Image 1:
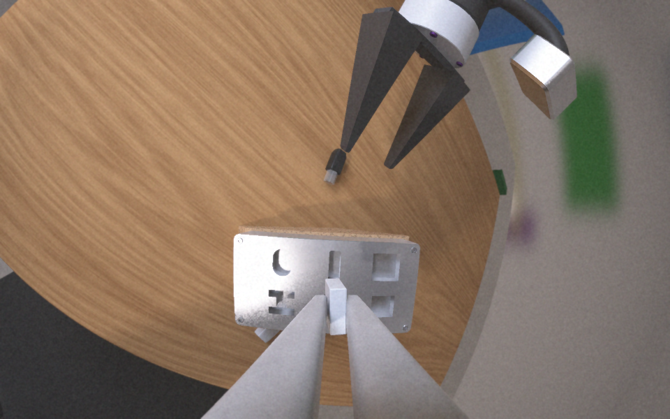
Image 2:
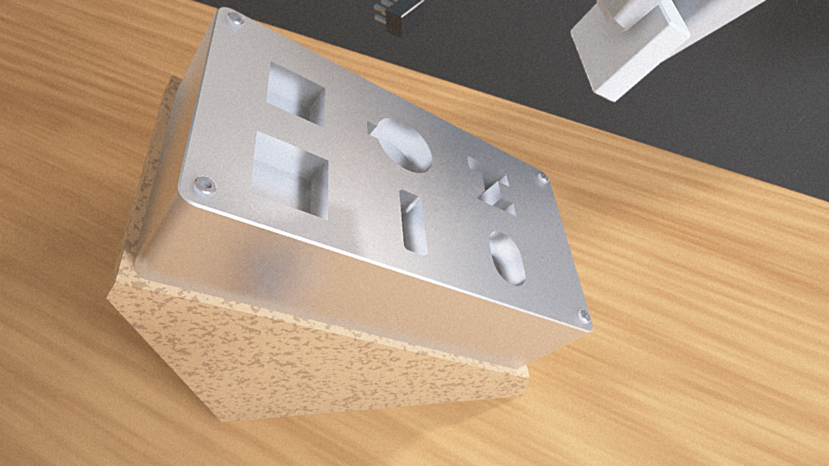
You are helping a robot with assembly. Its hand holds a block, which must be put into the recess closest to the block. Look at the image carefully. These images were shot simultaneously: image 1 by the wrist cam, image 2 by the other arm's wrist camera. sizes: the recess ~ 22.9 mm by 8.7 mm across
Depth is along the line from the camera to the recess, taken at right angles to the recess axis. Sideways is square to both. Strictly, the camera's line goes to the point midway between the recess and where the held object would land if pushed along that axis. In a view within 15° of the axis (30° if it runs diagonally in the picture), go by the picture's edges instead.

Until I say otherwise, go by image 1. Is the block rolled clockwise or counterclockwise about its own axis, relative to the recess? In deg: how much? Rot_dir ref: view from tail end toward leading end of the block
counterclockwise, 3 degrees
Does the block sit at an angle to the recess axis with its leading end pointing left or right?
left
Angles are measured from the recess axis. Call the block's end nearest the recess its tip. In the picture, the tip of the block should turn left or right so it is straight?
right
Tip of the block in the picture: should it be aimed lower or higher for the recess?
higher
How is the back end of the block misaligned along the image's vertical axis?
Tilted up
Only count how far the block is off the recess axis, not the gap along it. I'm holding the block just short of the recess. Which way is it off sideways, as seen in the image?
Left.
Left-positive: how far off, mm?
4 mm
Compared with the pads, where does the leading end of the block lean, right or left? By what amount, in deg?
left, 8 degrees
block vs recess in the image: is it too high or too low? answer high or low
low
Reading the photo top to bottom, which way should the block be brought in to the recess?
Toward the top
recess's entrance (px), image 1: (334, 265)
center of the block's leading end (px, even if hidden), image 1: (332, 298)
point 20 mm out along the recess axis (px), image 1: (335, 271)
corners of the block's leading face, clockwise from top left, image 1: (326, 279), (338, 279), (338, 317), (326, 317)
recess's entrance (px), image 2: (413, 221)
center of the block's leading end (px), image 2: (590, 66)
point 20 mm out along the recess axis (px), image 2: (455, 183)
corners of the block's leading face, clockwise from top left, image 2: (570, 33), (588, 42), (612, 101), (593, 92)
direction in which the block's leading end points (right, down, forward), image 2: [-0.52, 0.50, 0.69]
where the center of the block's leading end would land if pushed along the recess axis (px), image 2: (421, 216)
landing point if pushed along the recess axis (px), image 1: (329, 270)
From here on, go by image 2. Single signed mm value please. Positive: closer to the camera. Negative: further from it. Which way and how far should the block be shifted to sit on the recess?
5
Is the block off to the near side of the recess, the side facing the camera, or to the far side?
far
